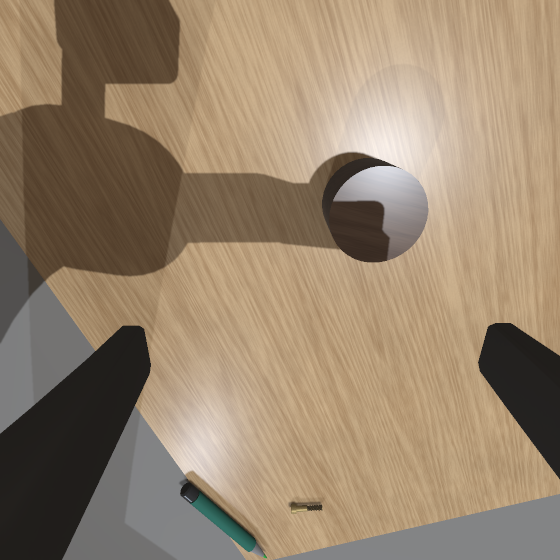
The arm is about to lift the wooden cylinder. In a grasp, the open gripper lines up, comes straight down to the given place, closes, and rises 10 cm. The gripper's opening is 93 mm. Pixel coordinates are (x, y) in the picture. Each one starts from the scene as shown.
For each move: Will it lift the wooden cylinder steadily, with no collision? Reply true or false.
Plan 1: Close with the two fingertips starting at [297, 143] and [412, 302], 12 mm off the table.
true
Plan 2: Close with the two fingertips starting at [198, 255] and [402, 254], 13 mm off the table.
false
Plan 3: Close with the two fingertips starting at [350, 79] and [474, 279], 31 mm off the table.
false
